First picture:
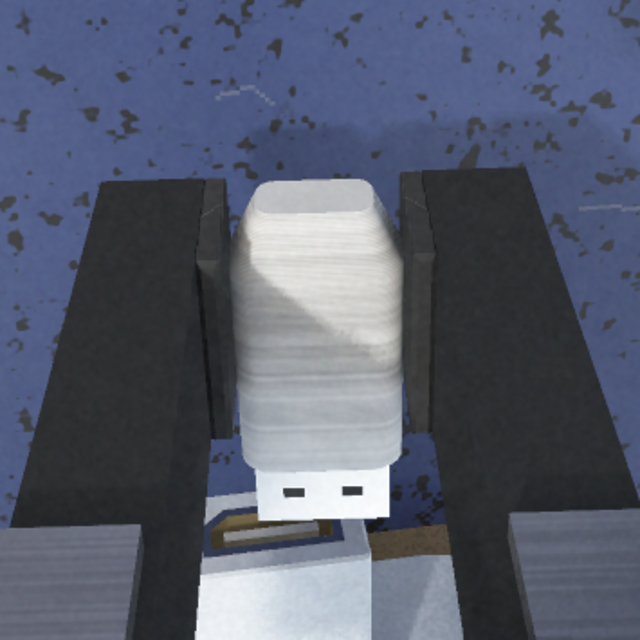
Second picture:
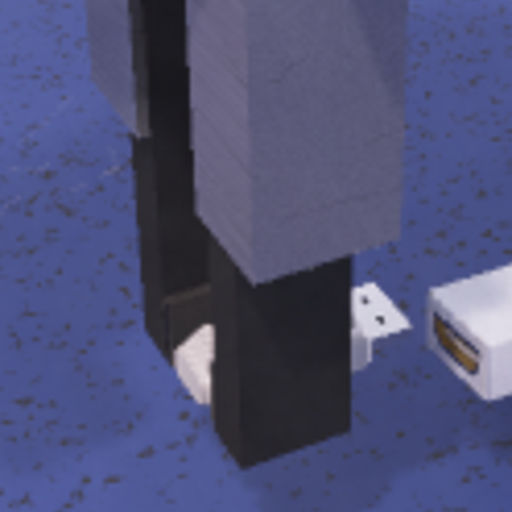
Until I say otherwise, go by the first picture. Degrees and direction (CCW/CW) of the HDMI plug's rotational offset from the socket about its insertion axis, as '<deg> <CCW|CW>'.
7 CW
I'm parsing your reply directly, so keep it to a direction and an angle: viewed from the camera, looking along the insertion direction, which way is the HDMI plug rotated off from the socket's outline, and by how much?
clockwise 7°
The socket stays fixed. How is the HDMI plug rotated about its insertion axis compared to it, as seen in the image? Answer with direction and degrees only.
clockwise 7 degrees
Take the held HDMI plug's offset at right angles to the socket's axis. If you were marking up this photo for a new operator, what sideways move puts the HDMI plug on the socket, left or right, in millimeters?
Left, 6 mm
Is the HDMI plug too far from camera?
No
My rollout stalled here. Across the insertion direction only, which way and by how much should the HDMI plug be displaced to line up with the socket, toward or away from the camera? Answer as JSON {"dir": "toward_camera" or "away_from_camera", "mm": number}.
{"dir": "away_from_camera", "mm": 7}
